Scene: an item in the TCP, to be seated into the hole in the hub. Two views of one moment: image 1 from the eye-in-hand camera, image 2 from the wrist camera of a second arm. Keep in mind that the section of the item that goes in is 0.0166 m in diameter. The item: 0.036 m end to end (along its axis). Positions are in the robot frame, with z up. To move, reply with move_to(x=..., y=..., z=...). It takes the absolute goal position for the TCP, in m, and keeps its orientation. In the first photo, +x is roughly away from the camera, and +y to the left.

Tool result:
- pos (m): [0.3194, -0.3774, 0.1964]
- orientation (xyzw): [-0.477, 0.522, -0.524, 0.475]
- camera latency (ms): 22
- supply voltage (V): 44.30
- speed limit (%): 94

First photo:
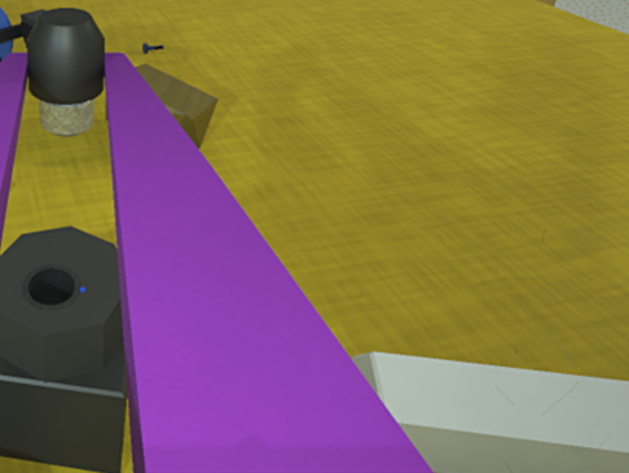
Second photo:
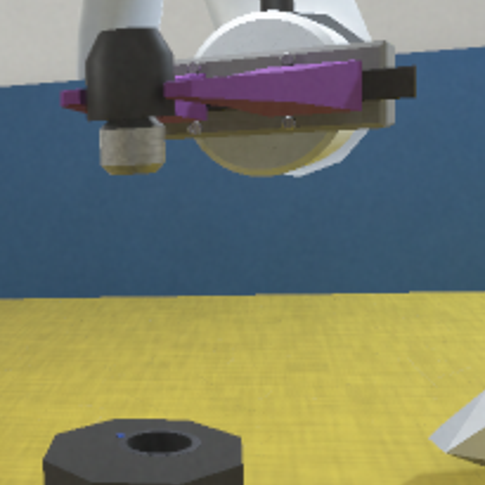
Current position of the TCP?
[0.3194, -0.3774, 0.1964]
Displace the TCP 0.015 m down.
move_to(x=0.3194, y=-0.3774, z=0.1814)
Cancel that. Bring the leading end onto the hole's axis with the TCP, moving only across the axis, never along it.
move_to(x=0.3257, y=-0.3720, z=0.1964)
